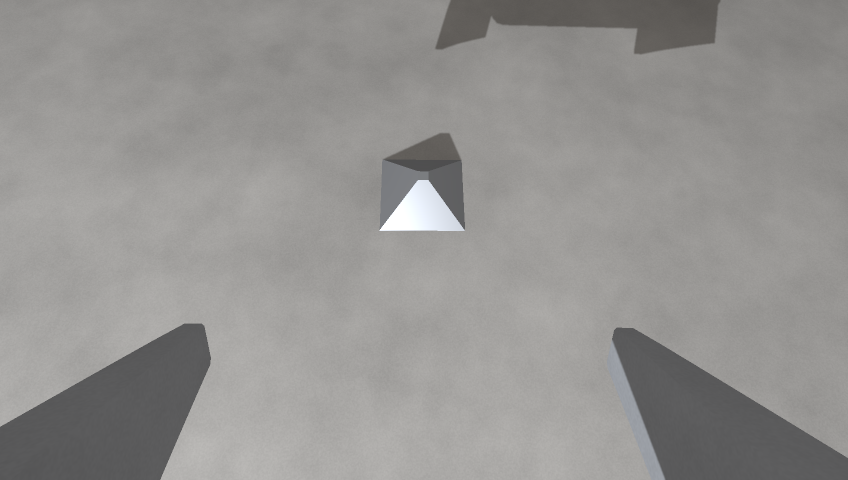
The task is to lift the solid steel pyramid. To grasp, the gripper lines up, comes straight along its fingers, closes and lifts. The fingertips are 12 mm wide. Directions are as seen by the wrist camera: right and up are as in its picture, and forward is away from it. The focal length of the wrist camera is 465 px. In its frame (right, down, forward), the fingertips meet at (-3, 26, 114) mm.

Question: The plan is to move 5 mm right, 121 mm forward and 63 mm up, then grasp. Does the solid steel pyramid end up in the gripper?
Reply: No

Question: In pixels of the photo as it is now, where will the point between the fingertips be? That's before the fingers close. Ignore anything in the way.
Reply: (426, 165)

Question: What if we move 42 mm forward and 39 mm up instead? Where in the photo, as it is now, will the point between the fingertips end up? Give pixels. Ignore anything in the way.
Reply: (414, 201)

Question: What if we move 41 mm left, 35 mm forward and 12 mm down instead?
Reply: (286, 356)

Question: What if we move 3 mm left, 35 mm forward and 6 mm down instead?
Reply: (403, 338)
